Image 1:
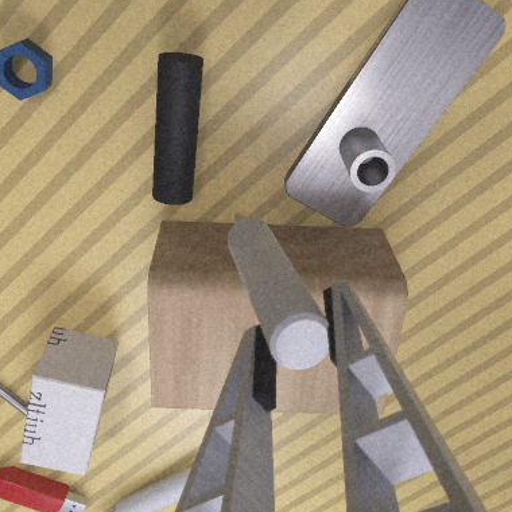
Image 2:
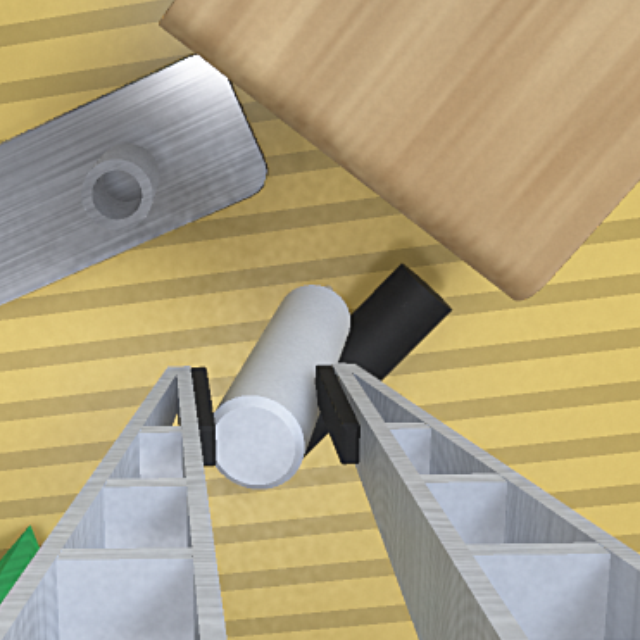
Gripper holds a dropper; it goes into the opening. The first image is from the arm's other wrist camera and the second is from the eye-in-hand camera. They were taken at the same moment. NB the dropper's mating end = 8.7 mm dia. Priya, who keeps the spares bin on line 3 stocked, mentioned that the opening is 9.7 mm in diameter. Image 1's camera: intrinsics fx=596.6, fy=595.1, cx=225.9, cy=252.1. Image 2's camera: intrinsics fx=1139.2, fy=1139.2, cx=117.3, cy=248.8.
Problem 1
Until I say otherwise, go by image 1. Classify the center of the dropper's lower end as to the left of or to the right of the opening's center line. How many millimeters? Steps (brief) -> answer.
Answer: Tip at (237, 215), opening at (372, 171)
Gap along the axis ≈ 9.9 mm
Pushed straight in, it lands at (237, 201)
Its miss has a component of 138.5 px left
Scale that way ≈ 3.25 px/mm
Offset = 138.5 / 3.25 = 42.6 mm
Final answer: Left, 42.6 mm
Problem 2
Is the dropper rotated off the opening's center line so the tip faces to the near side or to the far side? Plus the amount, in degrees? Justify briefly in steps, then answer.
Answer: If it were straight, the dropper would be seen about 26° from end-on
It's seen about 21° from end-on
Its tail end leans 26 - 21 = 5° to the near side, so its tip points to the far side
Final answer: Far side, 5 degrees
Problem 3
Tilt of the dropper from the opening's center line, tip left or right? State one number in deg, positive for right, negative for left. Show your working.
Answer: Tip at (237, 215)
50 mm back along its center line: (273, 285)
If it were straight, that would be at (237, 309)
The difference has a component of 41.1 px right
At about 4.38 px/mm, that's 41.1 / 4.38 = 9.4 mm
Its tail end leans asin(9.4 / 50) = 11° that way, so its tip points left
Final answer: -11
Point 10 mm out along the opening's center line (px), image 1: (379, 184)
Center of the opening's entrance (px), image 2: (116, 194)
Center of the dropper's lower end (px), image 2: (327, 289)
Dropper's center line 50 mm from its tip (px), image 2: (285, 377)
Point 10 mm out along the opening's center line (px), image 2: (111, 204)
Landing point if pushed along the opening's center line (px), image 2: (323, 276)
